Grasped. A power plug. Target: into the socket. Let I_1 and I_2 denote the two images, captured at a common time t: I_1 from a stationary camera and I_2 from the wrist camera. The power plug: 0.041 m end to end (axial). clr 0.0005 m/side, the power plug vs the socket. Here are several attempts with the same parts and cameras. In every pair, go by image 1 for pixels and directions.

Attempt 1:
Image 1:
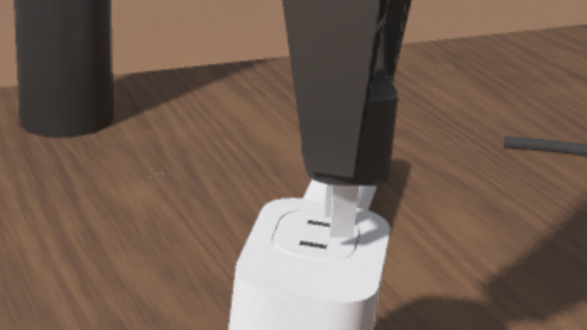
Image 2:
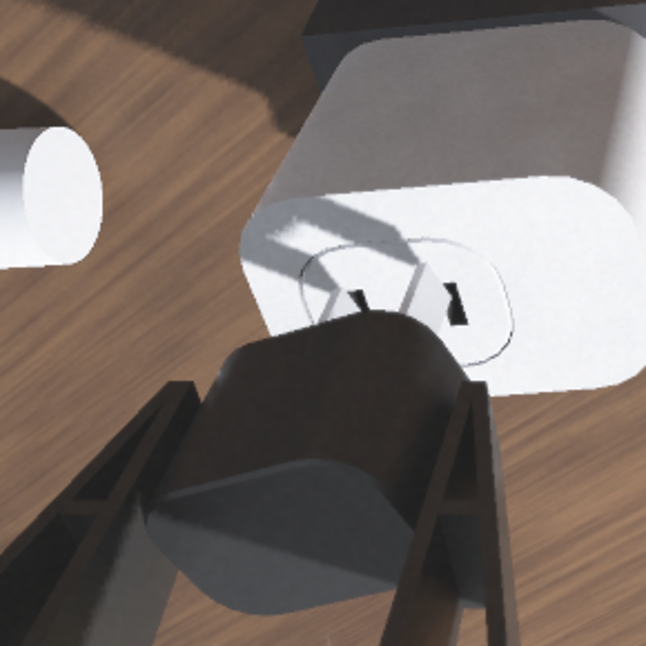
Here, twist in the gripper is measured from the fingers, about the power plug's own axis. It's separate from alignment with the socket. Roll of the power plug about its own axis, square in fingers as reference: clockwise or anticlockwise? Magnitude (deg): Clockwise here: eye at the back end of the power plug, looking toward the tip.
Anticlockwise, 21 degrees
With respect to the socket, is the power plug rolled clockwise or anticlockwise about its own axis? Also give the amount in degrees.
Anticlockwise, 15 degrees
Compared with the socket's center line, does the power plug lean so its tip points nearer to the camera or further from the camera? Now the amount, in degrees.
Nearer, 2 degrees
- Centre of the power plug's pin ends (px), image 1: [338, 227]
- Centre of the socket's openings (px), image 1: [316, 234]
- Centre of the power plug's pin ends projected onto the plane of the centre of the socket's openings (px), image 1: [336, 238]
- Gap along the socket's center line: 3.3 mm

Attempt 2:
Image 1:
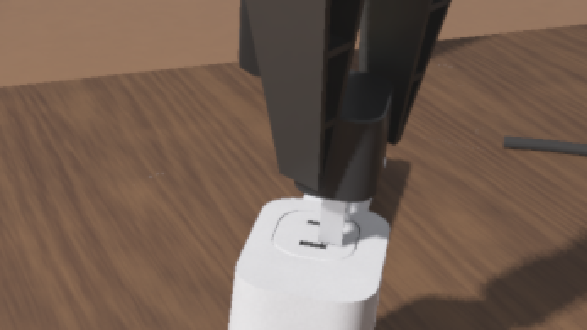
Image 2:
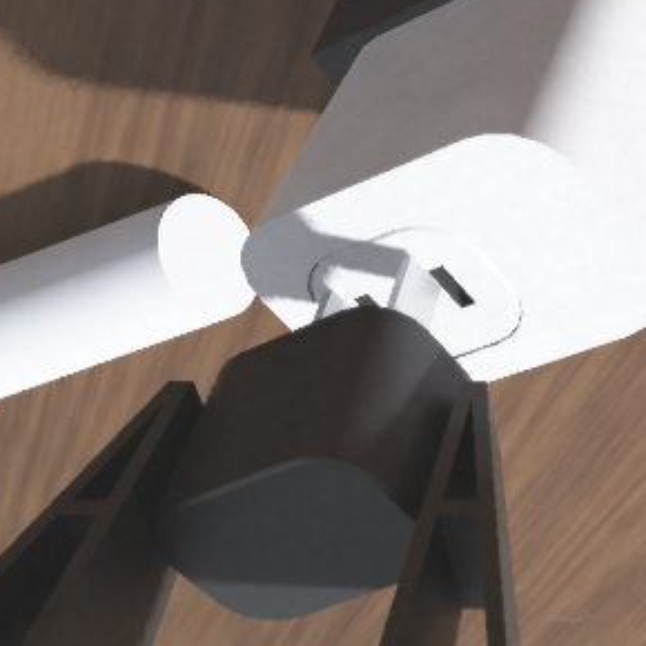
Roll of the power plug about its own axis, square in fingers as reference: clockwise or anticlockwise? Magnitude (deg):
Anticlockwise, 27 degrees
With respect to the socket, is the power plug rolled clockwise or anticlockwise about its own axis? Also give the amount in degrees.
Clockwise, 1 degree
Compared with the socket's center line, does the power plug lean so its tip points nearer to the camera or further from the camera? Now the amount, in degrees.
Further, 6 degrees
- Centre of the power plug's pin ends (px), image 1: [334, 230]
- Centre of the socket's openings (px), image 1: [316, 234]
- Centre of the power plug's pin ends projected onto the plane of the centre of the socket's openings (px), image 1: [333, 234]
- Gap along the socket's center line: 1.3 mm

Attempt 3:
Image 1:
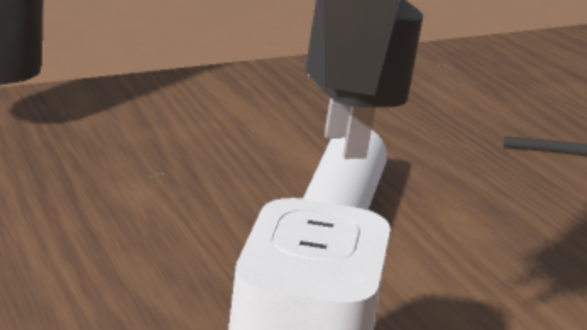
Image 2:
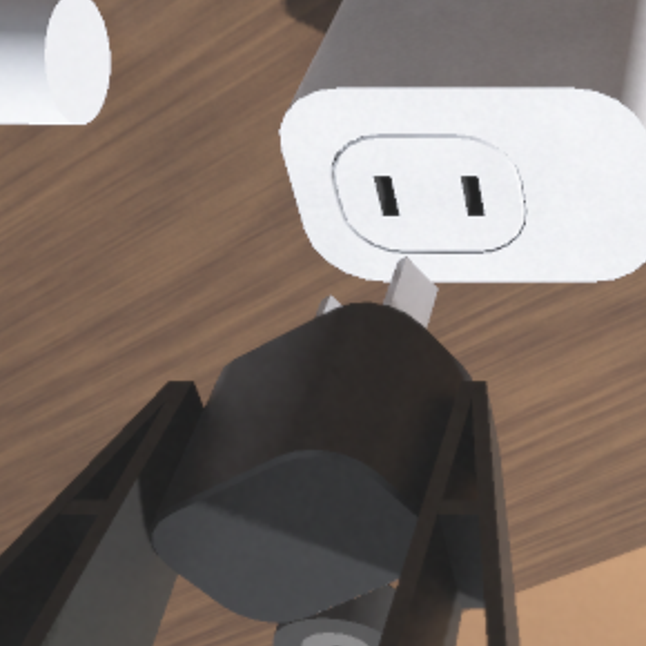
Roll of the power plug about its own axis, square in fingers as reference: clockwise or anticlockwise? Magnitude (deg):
Anticlockwise, 30 degrees
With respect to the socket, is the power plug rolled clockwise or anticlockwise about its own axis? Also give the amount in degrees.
Anticlockwise, 30 degrees
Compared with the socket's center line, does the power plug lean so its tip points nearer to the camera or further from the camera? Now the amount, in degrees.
Further, 1 degree
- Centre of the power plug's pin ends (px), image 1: [345, 148]
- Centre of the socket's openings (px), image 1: [316, 234]
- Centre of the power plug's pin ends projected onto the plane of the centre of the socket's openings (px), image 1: [332, 235]
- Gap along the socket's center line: 25.7 mm

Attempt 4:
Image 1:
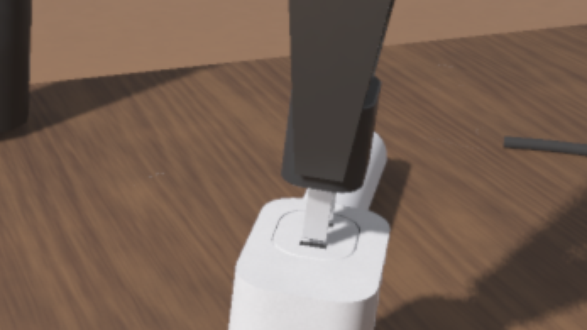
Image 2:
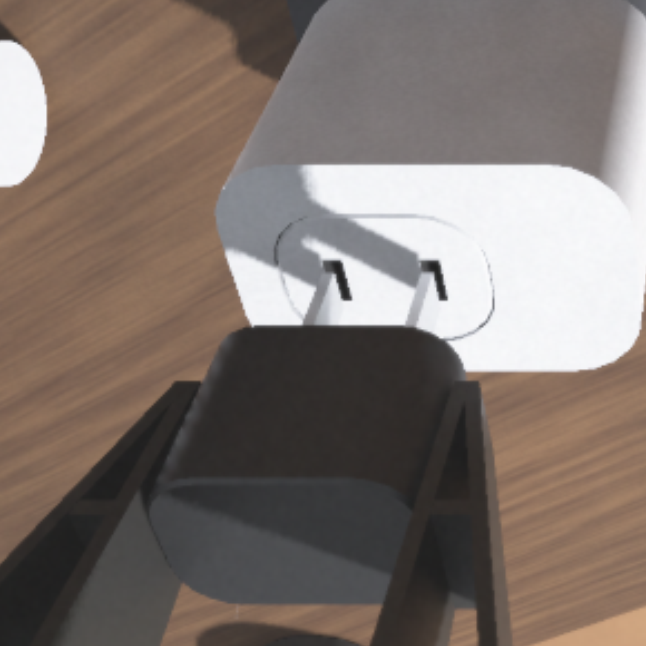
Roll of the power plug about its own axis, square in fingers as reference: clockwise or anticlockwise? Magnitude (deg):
0 degrees
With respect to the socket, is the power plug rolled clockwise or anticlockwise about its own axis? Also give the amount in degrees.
0 degrees
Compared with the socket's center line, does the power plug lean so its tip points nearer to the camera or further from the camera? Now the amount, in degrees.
0 degrees
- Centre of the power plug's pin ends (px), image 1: [317, 228]
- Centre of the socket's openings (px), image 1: [316, 234]
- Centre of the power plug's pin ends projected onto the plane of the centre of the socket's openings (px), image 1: [316, 234]
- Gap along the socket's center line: 1.7 mm
